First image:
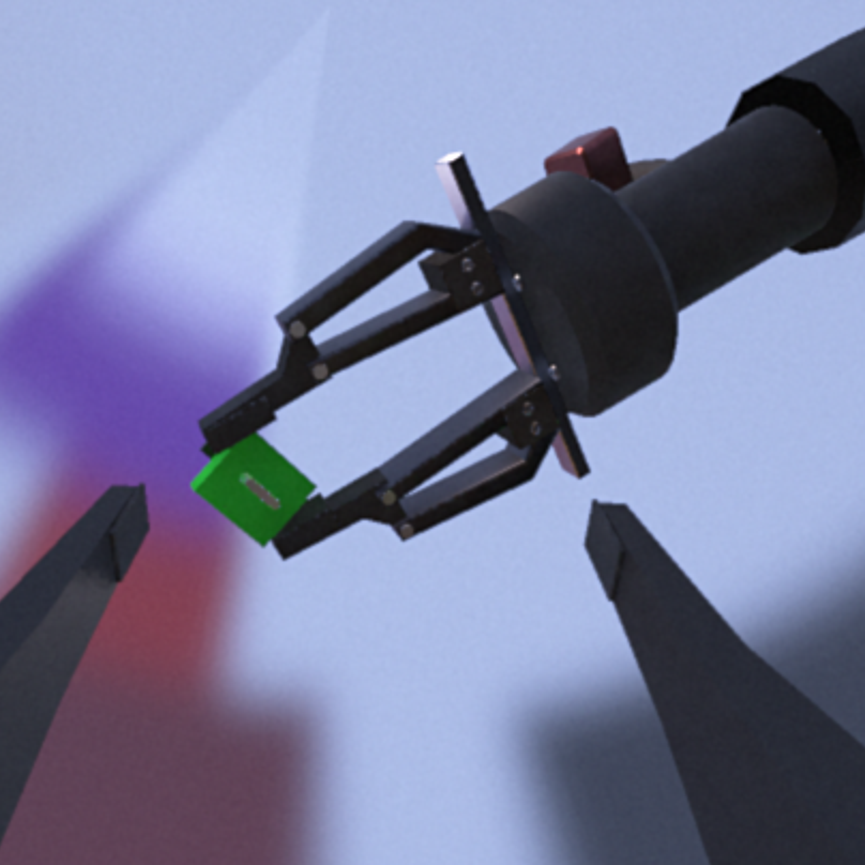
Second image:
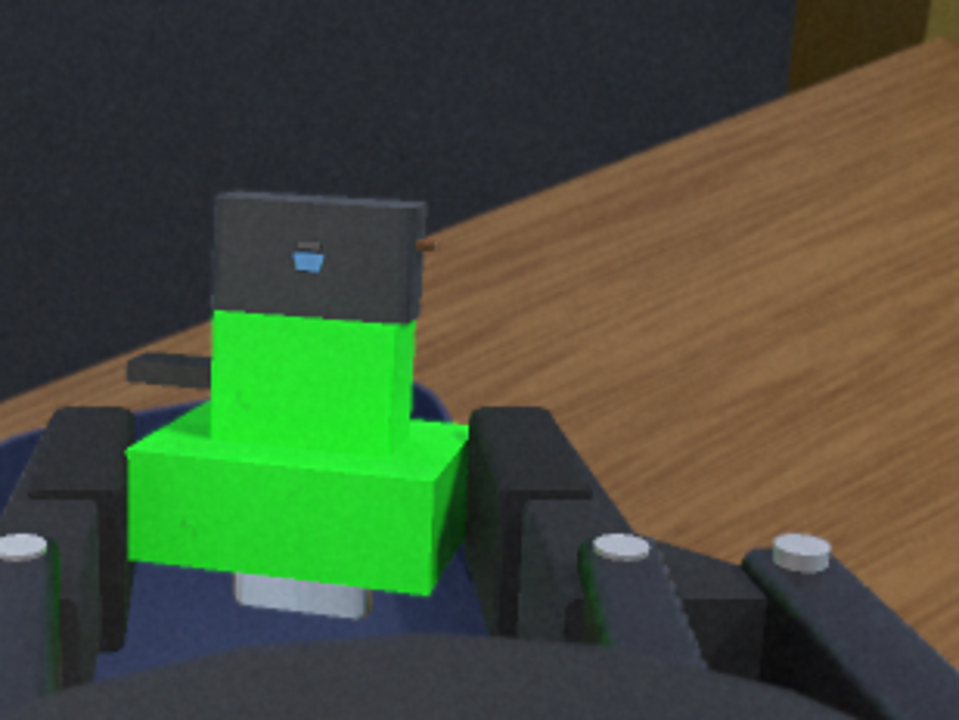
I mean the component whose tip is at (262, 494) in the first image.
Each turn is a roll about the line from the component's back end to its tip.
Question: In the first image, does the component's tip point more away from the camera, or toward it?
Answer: toward
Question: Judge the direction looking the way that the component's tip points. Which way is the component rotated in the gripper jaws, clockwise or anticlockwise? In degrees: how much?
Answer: clockwise, 16°
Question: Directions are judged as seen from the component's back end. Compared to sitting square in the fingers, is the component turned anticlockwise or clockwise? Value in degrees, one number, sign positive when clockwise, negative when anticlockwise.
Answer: 16
